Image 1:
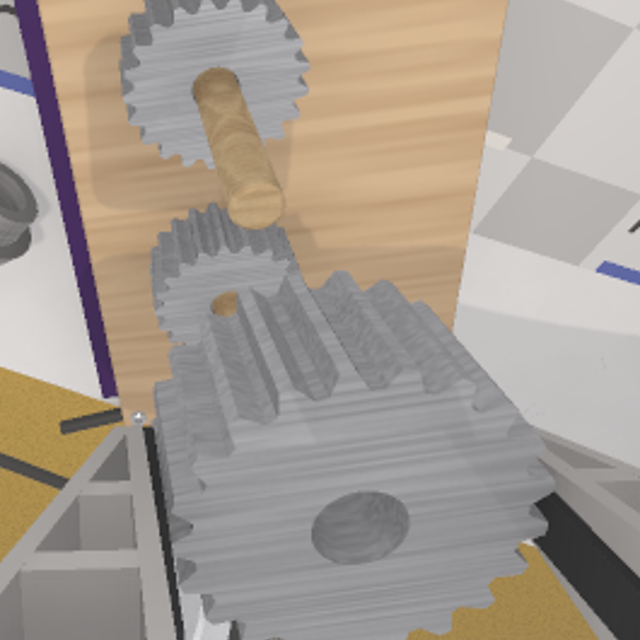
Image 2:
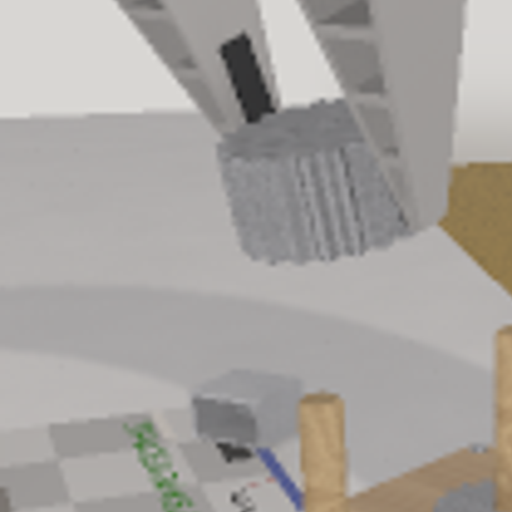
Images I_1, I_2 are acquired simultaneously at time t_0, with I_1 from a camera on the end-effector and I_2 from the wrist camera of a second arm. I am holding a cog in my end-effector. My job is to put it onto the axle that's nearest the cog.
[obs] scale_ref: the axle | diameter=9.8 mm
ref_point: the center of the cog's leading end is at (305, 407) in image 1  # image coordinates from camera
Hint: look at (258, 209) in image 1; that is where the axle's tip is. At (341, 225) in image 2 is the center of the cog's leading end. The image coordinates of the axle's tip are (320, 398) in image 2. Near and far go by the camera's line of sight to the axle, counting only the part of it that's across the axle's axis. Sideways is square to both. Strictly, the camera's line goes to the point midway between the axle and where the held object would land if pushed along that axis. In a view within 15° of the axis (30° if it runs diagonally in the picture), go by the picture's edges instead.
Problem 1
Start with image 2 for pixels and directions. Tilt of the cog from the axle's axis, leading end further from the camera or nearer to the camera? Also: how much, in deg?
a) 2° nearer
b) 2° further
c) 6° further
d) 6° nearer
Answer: c
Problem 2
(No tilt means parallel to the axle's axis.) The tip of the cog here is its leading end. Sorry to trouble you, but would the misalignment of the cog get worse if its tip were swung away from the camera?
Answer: Yes
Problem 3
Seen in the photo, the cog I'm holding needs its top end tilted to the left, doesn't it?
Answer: No
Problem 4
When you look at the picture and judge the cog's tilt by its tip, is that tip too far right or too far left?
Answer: The tip is too far right.
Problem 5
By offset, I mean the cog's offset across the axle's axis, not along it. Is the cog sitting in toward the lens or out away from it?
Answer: out
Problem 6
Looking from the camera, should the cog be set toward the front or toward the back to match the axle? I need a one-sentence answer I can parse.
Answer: It should be set toward the front.
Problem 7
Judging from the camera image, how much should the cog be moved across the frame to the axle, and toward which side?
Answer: 6.3 mm toward the left
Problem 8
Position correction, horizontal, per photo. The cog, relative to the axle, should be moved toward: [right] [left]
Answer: Left
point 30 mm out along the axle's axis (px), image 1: (302, 338)
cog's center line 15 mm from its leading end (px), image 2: (325, 152)
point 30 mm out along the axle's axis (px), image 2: (312, 256)
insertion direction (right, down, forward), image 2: [0.01, 0.90, 0.44]
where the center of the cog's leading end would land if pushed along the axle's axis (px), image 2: (349, 389)
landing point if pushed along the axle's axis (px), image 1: (254, 247)
